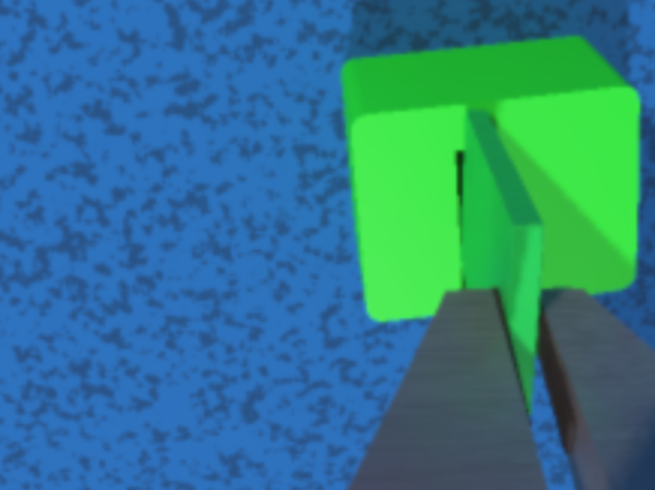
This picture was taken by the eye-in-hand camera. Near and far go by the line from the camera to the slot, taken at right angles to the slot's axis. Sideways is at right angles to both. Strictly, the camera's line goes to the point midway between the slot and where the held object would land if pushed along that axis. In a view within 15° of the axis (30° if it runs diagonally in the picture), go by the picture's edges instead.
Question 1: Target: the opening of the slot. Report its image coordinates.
(472, 221)
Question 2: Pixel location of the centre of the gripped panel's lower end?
(472, 185)
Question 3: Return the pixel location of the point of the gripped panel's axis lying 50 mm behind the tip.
(501, 272)
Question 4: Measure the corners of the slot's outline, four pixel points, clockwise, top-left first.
(455, 150), (483, 147), (488, 287), (461, 290)
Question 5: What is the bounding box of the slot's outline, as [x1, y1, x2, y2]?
[455, 147, 488, 290]
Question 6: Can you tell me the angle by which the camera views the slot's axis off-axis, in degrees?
28°
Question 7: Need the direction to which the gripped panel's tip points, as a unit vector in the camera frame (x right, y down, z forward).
[0.03, -0.09, 1.00]
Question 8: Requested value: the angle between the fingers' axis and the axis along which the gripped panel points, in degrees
8°
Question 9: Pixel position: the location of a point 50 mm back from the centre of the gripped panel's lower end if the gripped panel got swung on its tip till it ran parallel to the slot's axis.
(526, 314)
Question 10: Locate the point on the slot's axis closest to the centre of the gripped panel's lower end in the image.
(475, 228)
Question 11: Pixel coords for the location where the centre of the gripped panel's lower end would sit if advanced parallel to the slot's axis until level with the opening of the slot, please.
(469, 178)
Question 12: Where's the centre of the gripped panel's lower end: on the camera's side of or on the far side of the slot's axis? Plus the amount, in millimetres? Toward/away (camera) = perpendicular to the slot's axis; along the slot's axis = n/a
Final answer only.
camera's side, 9 mm
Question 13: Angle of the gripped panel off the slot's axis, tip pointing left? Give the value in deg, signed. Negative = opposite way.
-1
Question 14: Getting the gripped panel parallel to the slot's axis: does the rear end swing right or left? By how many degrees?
right, 1°
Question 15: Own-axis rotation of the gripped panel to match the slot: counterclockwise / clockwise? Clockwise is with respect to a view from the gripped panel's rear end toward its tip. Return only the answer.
counterclockwise
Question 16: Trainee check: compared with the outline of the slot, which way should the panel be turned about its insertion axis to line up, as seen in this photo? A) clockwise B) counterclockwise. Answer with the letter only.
B
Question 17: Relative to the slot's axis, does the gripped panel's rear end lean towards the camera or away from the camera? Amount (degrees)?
towards, 10°
